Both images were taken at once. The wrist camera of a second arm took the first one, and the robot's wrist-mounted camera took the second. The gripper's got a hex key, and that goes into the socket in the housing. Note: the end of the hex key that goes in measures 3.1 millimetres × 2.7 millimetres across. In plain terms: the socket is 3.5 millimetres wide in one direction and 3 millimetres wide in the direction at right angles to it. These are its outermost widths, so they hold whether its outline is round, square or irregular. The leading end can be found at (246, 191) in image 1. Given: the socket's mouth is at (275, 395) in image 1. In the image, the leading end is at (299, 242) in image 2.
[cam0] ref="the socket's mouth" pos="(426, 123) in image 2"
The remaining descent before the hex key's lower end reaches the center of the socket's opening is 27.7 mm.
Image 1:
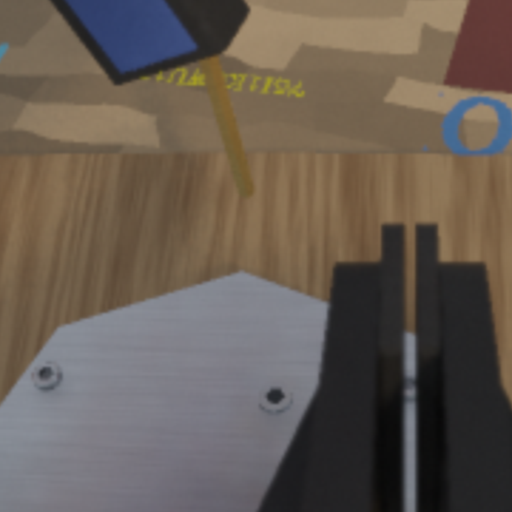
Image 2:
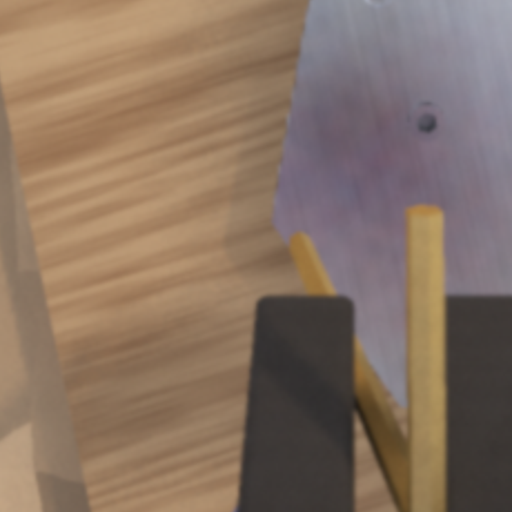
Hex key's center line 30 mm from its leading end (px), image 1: (213, 75)
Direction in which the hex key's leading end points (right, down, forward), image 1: [0.04, 0.44, 0.90]
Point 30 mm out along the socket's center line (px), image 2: (448, 182)
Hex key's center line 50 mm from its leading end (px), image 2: (374, 413)
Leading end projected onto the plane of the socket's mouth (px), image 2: (301, 178)
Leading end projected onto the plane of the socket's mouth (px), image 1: (268, 294)
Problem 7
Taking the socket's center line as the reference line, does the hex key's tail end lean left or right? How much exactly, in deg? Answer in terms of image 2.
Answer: Right, 9 degrees
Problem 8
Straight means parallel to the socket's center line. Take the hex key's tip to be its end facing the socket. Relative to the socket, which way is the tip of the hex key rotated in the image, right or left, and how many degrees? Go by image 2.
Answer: Left, 9 degrees
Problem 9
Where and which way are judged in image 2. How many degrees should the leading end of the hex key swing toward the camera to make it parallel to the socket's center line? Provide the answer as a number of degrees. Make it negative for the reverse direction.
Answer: 1
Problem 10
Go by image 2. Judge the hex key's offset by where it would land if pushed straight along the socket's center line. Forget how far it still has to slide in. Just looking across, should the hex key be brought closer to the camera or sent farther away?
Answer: closer
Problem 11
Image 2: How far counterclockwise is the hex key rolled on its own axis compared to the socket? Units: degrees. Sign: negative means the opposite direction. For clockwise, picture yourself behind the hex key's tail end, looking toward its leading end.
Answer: -13
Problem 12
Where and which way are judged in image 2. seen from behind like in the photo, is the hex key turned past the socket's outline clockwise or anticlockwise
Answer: clockwise
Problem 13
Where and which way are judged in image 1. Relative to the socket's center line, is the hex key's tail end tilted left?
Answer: Yes
